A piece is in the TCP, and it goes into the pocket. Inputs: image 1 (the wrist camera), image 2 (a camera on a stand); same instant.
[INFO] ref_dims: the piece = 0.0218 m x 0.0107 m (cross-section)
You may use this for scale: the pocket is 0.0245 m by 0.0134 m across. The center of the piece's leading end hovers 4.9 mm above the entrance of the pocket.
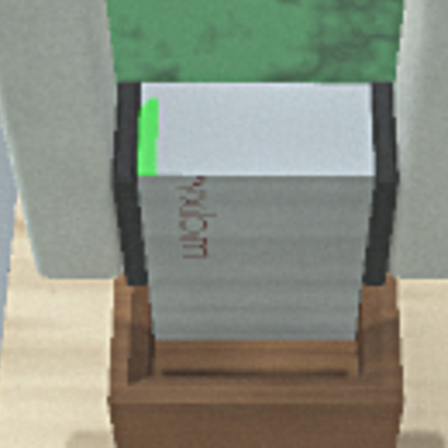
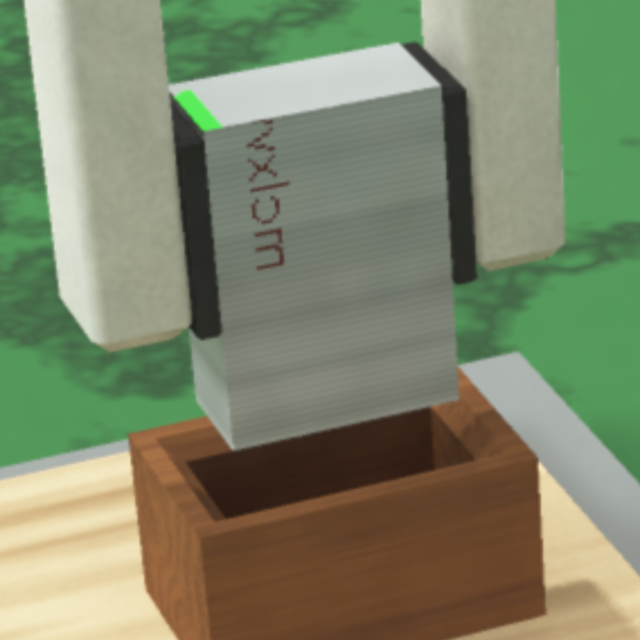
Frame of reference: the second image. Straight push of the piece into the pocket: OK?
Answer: Yes. It's lined up and straight, so push it straight in.

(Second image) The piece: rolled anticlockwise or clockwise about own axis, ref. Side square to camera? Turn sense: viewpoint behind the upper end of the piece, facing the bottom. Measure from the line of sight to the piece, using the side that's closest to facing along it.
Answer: anticlockwise
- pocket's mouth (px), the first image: (255, 316)
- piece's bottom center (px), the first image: (254, 296)
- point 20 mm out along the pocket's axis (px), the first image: (255, 221)
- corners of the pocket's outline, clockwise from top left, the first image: (150, 266), (361, 266), (366, 369), (145, 369)
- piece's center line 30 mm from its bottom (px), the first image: (255, 137)
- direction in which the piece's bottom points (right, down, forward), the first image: [0.00, 0.56, 0.83]
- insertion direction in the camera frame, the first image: [0.00, 0.56, 0.83]
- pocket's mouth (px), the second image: (331, 445)
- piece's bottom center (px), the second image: (327, 400)
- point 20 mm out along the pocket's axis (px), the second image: (316, 252)
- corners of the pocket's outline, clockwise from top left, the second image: (182, 443), (429, 387), (481, 448), (228, 507)
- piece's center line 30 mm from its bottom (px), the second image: (304, 101)
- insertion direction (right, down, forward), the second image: [0.00, 0.86, 0.51]
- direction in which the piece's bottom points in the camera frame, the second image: [0.00, 0.86, 0.51]
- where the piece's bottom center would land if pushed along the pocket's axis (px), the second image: (331, 446)
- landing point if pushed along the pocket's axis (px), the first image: (254, 318)
